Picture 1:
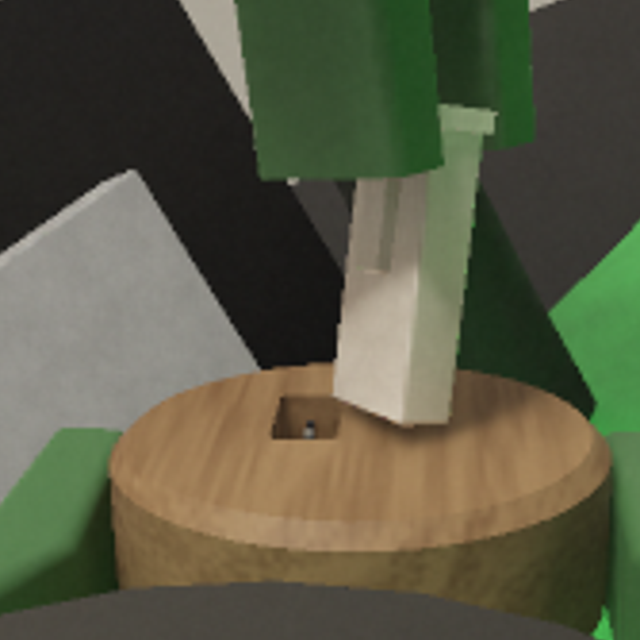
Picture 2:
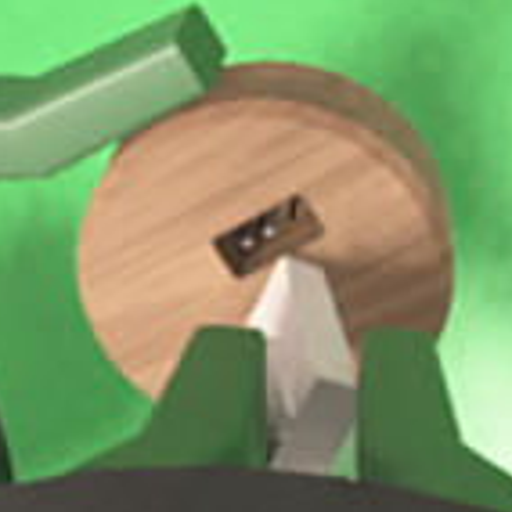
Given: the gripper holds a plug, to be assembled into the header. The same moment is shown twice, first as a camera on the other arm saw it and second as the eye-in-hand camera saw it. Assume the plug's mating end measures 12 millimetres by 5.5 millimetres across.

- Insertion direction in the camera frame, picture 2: [0.01, -0.32, 0.95]
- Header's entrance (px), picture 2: (268, 237)
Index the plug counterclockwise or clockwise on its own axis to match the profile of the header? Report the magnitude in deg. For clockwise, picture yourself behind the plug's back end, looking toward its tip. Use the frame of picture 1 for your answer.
Clockwise, 33.8°
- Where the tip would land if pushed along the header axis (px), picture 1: (388, 426)
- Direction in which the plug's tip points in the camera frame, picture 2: [-0.18, -0.34, 0.92]
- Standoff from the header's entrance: 1 mm
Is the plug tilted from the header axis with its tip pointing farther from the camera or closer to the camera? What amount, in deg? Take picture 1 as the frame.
Closer, 8.3°
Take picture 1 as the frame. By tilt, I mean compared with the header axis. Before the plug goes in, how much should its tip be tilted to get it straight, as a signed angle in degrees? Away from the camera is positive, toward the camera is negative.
+8.3°
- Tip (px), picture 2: (281, 303)
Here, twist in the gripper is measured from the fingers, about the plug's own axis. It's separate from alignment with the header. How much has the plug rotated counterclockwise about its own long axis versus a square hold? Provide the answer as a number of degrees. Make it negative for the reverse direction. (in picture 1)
-25.5
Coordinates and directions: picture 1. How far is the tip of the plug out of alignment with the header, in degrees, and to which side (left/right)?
7.2 degrees, left
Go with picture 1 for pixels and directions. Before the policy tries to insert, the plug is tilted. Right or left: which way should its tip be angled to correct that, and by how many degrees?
Right, 7.2 degrees
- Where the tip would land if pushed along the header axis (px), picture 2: (282, 297)
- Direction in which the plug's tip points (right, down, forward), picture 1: [-0.12, 0.99, 0.03]
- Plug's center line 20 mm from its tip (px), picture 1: (414, 192)
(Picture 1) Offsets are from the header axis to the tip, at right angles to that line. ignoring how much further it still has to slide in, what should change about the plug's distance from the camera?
make it farther
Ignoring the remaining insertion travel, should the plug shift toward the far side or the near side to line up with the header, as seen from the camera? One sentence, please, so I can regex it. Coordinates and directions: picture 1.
It should shift toward the far side.
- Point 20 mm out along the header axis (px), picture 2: (253, 319)
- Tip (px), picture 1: (388, 411)
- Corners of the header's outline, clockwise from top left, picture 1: (281, 394), (345, 395), (337, 439), (268, 439)
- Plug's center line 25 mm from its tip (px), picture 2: (311, 421)
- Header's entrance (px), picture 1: (308, 416)
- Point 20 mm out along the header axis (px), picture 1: (304, 205)
